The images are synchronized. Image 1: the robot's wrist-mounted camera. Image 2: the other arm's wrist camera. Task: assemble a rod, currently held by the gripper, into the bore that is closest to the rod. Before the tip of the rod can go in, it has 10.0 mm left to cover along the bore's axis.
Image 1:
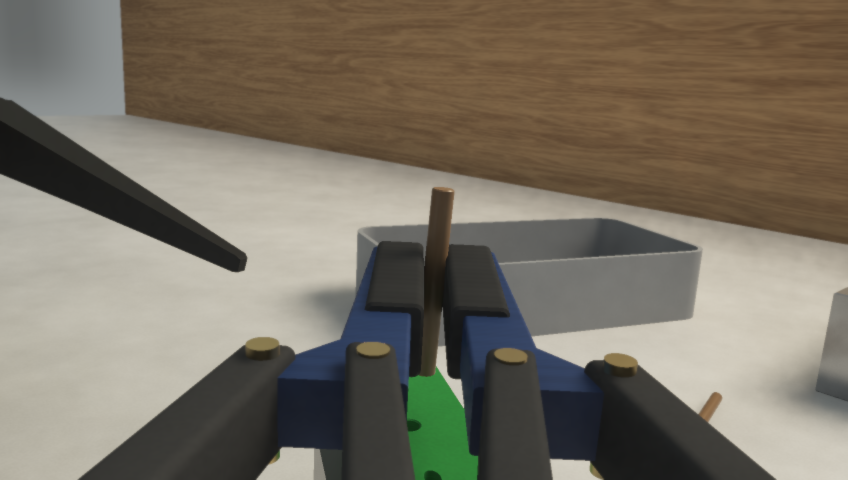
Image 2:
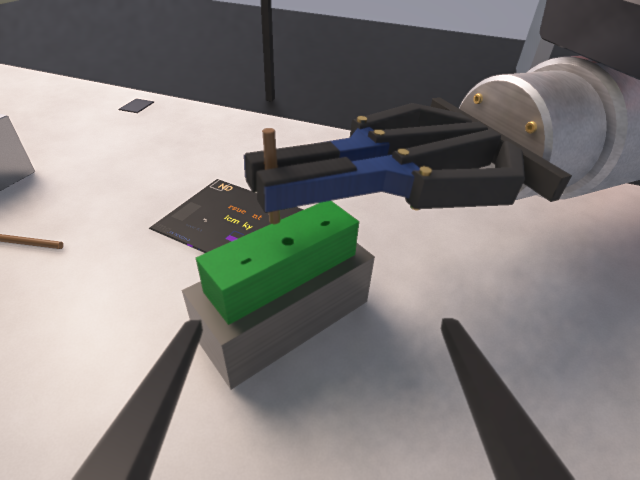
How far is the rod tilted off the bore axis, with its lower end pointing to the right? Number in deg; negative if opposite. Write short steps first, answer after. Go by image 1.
Lower end at (424,372)
30 mm back along its center line: (438,236)
If it were straight, that would be at (431,236)
The difference has a component of 6.8 px to the right
At about 4.9 px/mm, that's 6.8 / 4.9 = 1.4 mm
Its back end leans asin(1.4 / 30) = 3° that way, so its lower end points to the left
So: -3
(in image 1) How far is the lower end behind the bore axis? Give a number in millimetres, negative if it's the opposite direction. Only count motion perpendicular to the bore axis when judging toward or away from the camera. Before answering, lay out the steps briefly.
Image 1: lower end at (424,372), bore at (407,424)
Image 2: lower end at (274,221), bore at (288,241)
Let g be the gap along the axis, d the offset away from image 1's camera, and s the offset to the right in image 1
s ≈ 2.9 mm
In image 1 it looks 11.0 mm out along the axis: 0.89 g + 0.46 d = 11.0
In image 2 it looks -5.3 mm across the axis (right is positive): -0.94 d - 0.34 s = -5.3
Solving: g = 10.0 mm, d = 4.6 mm
So: 4.6
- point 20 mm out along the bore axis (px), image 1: (412,335)
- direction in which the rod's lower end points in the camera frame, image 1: [-0.09, 0.97, 0.24]
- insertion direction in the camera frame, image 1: [-0.05, 0.97, 0.24]
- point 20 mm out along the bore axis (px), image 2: (287,203)
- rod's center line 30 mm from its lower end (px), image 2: (270,155)
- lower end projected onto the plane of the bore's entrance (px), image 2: (275,239)
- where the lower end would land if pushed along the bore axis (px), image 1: (422,415)
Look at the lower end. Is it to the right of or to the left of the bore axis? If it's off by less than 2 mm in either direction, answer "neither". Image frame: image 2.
left
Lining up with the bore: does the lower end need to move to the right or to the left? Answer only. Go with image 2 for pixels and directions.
right
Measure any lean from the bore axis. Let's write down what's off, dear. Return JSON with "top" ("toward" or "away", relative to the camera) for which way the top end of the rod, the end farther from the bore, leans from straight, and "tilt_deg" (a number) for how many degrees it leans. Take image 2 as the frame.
{"top": "away", "tilt_deg": 2}
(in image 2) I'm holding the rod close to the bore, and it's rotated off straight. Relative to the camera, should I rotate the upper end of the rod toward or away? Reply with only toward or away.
toward
